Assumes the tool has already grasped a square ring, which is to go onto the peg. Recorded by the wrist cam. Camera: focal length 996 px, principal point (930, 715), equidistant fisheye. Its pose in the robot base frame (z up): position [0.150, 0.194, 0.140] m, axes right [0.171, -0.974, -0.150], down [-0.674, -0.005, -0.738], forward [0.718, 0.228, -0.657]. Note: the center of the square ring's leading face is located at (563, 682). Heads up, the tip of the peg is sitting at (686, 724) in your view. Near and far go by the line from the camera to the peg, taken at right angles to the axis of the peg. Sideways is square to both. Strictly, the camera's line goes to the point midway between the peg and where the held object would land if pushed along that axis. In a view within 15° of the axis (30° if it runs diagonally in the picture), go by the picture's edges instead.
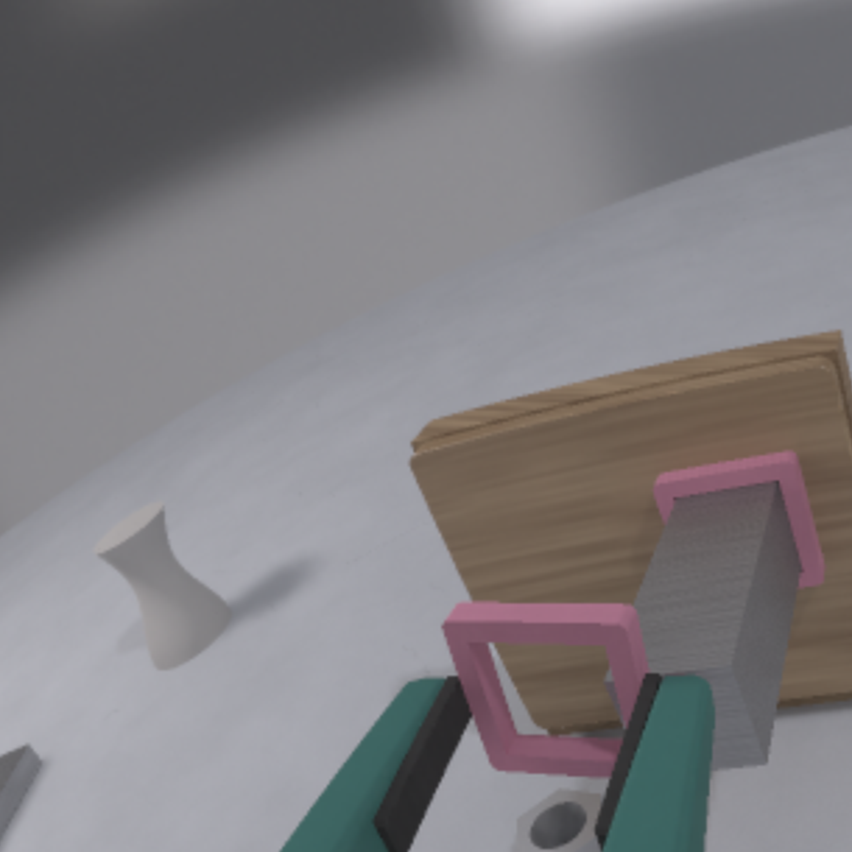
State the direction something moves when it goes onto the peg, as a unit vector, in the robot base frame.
[0.98, 0.18, 0.00]
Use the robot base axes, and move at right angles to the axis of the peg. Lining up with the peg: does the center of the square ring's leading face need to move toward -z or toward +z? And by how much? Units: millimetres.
-z, 13.7 mm
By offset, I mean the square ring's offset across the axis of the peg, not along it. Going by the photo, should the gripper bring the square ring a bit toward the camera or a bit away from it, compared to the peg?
A bit away from the camera, 3.7 mm.
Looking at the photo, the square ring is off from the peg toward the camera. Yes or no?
Yes
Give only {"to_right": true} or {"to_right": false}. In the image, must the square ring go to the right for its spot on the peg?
{"to_right": true}
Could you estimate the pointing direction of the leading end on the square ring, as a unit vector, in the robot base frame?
[0.99, 0.11, -0.03]
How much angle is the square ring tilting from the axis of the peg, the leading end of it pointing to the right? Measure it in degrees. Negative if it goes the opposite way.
4
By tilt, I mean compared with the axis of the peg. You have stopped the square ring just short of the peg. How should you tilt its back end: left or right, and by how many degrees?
Right, 4°
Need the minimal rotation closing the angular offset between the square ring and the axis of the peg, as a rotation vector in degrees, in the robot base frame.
[0, -2, 4]
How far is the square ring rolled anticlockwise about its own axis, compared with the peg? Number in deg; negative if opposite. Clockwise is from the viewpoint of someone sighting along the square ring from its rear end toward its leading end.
-9
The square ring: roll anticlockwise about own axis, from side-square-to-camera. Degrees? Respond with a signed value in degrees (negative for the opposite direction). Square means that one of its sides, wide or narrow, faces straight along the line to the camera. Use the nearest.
35
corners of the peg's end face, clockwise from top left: (603, 682), (731, 665), (767, 764), (647, 777)
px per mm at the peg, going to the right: 6.8
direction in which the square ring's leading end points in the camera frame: [0.06, -0.65, 0.76]
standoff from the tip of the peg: 4.0 mm
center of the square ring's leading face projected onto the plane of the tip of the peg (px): (570, 664)
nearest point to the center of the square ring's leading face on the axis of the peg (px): (681, 743)
